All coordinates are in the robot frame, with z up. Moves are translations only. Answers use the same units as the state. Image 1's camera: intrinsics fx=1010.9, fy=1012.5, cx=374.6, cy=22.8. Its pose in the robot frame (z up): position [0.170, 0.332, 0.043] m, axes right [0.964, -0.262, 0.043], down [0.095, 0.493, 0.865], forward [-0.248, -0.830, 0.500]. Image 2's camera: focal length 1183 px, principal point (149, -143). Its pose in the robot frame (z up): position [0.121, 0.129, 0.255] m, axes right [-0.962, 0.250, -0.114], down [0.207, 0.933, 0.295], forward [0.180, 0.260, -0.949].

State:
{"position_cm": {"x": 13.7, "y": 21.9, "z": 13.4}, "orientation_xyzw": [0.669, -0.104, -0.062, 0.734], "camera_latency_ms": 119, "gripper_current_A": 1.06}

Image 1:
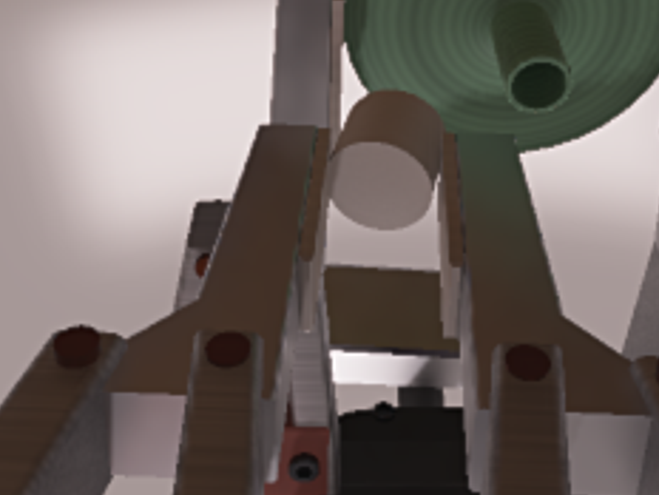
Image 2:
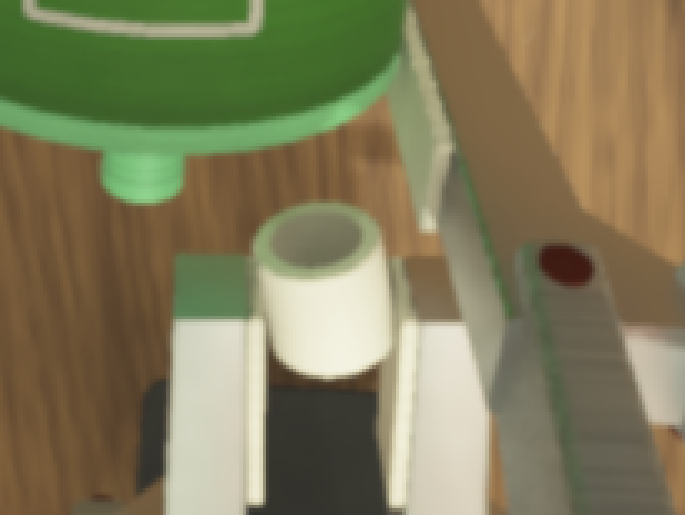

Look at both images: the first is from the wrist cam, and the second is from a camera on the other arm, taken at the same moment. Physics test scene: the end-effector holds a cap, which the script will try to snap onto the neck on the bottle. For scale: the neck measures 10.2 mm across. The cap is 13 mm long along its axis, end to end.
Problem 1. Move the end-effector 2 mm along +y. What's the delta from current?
{"x": 0.0, "y": 0.2, "z": 0.0}
